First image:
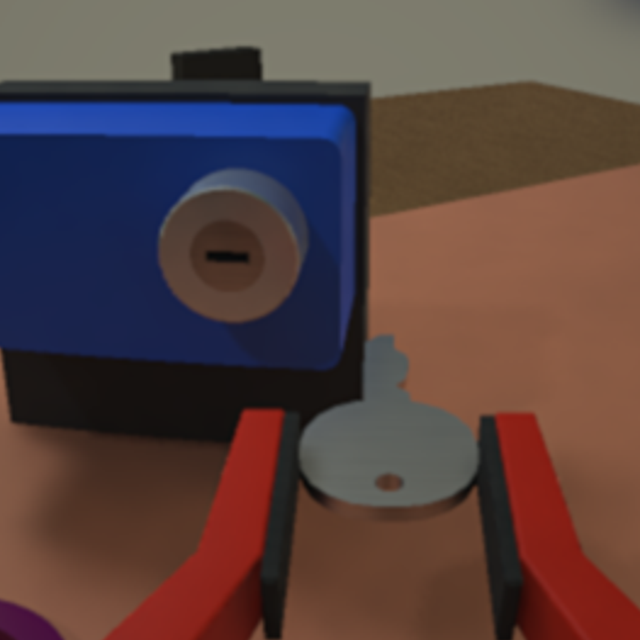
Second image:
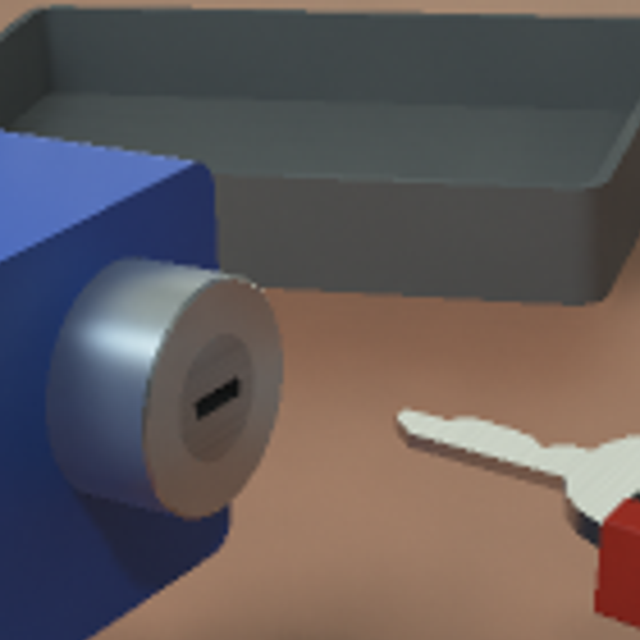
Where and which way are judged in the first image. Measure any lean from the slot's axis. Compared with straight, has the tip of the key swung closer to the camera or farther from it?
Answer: closer
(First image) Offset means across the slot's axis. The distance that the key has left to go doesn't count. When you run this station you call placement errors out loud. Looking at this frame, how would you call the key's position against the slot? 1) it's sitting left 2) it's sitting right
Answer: 2
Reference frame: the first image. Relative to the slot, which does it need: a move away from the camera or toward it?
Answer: toward
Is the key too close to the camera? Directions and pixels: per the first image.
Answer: No.
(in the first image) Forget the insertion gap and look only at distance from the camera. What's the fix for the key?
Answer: Move it toward the camera.
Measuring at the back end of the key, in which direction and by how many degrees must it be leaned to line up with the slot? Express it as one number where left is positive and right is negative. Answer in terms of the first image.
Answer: +5.0°
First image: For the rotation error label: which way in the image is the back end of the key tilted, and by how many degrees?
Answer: Right, 5.0°
